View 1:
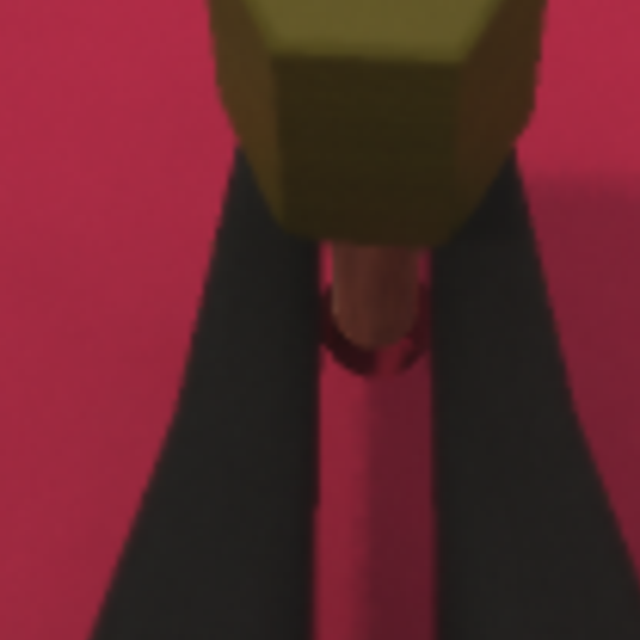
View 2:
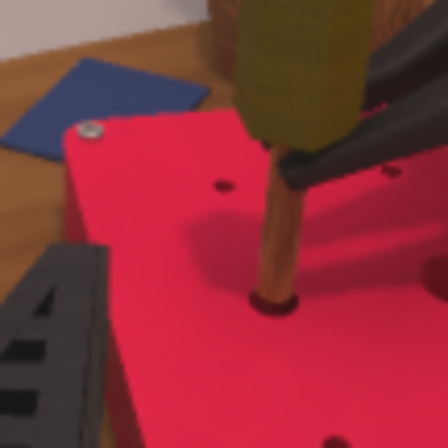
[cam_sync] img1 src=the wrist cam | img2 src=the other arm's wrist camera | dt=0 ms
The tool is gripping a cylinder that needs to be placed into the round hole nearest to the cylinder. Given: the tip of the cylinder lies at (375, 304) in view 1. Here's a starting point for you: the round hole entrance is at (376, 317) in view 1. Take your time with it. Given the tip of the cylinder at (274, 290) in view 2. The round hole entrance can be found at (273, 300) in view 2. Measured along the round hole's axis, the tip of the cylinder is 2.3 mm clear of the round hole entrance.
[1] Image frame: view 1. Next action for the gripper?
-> It's lined up and straight, so slide it straight in.
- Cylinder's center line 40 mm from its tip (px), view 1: (375, 53)
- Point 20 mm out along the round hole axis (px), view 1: (376, 207)
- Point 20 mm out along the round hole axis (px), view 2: (285, 200)
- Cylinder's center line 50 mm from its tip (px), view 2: (306, 10)
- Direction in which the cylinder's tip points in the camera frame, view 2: [-0.04, 0.78, 0.62]
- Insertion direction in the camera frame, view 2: [-0.04, 0.78, 0.62]
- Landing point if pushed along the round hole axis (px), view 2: (273, 301)
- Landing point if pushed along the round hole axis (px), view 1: (375, 315)
